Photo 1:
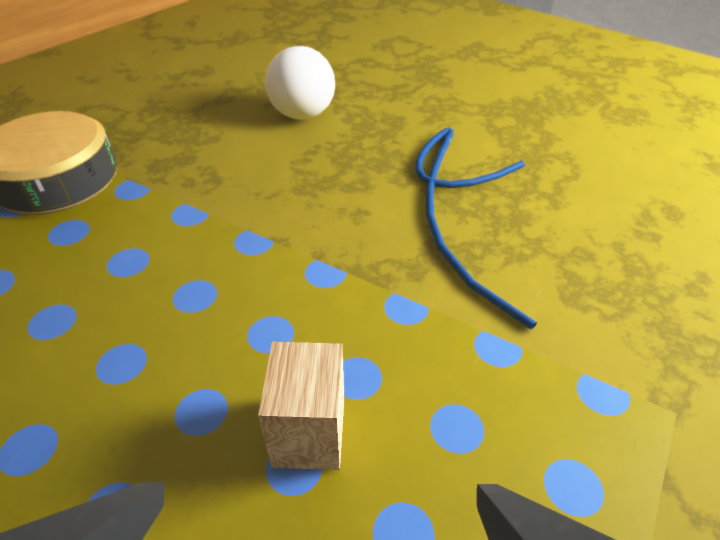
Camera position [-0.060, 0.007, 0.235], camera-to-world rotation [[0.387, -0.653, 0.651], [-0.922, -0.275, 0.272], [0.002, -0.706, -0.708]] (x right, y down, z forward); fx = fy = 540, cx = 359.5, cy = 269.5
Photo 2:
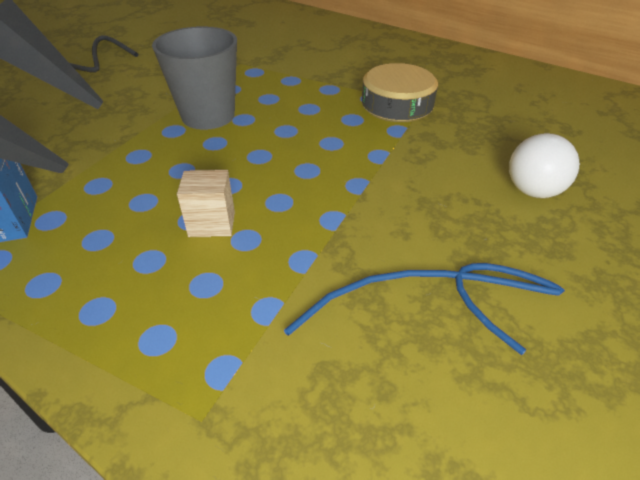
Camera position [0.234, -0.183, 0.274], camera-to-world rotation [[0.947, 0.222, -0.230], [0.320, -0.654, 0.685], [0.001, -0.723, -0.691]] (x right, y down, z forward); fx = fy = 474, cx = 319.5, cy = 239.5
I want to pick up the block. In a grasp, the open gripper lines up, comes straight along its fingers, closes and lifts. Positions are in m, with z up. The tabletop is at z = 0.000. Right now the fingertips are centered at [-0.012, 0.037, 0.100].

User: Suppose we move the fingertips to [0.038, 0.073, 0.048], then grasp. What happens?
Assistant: The fingers miss it, and close on air.

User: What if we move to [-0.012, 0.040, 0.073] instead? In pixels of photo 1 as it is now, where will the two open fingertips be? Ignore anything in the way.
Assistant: [179, 527] and [451, 529]

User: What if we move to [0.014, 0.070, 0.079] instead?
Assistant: [148, 407] and [387, 409]
